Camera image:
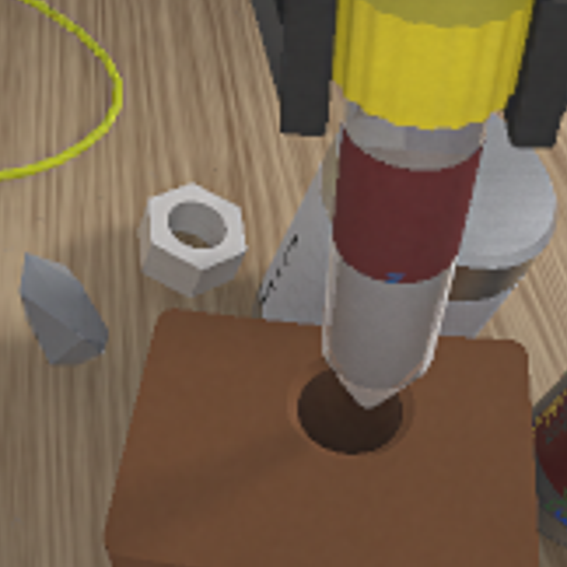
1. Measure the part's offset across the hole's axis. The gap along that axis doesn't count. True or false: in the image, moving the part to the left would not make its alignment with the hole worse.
True
